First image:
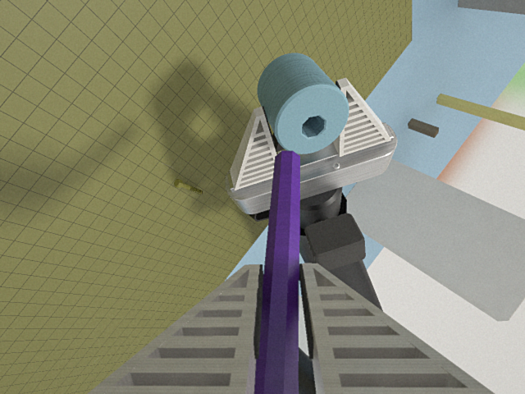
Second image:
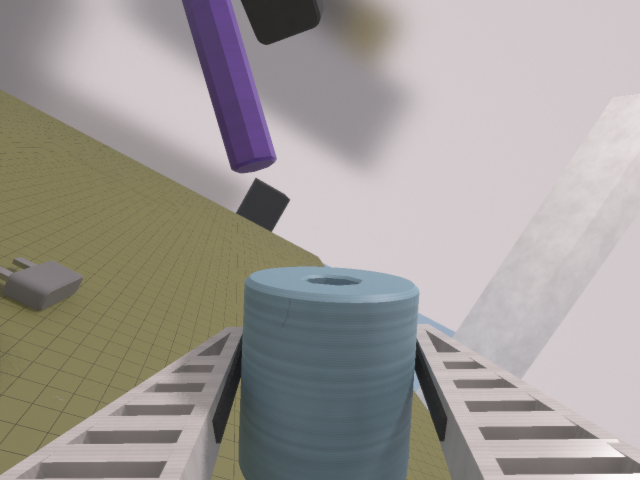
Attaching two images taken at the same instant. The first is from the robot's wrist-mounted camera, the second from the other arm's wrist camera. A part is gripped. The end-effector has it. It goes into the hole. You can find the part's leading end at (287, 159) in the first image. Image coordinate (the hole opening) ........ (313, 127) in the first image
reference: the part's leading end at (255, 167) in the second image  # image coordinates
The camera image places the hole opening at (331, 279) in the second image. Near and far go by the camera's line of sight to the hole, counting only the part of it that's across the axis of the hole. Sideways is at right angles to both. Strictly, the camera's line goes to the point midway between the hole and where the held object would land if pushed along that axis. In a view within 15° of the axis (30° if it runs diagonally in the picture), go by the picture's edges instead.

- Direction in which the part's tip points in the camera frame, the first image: [0.09, -0.76, 0.65]
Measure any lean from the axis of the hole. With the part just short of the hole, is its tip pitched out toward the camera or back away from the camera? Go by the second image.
Out toward the camera
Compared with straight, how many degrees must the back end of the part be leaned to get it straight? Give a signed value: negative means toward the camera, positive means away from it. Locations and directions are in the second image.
-4°
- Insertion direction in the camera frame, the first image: [-0.23, -0.70, 0.67]
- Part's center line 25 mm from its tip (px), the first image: (285, 205)
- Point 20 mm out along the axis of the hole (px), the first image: (329, 151)
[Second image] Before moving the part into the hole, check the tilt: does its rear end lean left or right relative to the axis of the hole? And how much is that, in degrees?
19° left
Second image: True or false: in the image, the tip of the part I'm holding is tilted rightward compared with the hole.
True
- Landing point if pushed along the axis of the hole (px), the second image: (251, 269)
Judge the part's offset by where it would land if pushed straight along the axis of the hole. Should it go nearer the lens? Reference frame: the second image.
Yes
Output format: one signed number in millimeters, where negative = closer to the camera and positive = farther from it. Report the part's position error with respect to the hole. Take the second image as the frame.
10.8
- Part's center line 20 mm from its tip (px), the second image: (232, 87)
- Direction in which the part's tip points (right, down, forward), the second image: [0.28, 0.96, 0.01]
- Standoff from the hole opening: 25.1 mm
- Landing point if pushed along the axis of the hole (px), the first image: (272, 127)
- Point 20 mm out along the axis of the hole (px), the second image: (336, 188)
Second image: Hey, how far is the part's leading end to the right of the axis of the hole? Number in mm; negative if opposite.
-18.7
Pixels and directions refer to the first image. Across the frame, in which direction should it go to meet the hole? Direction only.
right
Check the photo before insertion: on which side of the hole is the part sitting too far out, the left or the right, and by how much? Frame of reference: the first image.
The left, 17.0 mm
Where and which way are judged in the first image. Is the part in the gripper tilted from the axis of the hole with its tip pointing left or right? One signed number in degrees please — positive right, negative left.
18
